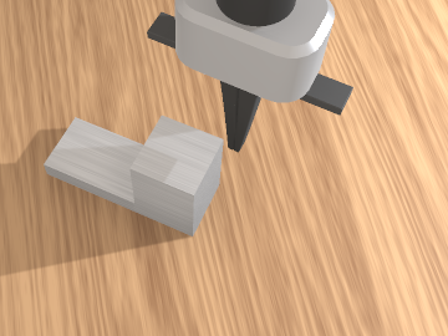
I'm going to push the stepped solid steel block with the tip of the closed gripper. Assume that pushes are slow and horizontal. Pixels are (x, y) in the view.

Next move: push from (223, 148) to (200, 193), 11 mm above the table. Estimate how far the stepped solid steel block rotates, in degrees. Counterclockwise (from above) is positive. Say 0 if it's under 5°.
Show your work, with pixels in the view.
In the view, it goes mostly down.
The center of mass is at (157, 173). Projected to the push's height, it's at (157, 182).
The push's line passes right of the center of mass.
Pushing down, right of the center of mass, turns it clockwise.
Answer: -20
